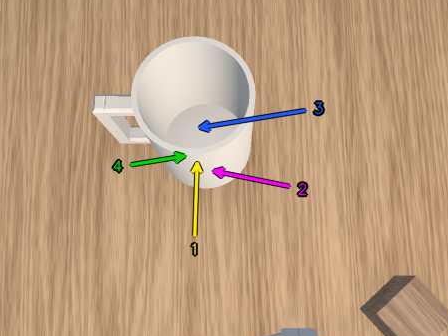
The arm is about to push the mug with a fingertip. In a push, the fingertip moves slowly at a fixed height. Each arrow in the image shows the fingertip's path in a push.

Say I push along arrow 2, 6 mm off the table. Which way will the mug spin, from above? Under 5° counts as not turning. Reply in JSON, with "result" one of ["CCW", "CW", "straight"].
{"result": "CW"}
